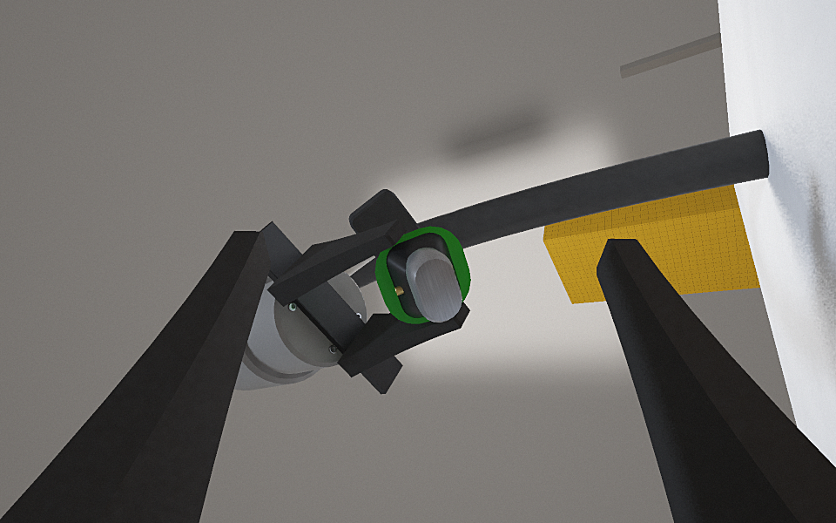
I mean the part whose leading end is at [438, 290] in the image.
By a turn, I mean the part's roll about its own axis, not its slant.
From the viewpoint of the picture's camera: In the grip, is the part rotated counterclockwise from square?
No
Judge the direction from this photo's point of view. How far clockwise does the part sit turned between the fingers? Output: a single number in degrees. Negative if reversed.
+19
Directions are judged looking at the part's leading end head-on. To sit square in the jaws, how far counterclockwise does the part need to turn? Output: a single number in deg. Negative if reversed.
+19
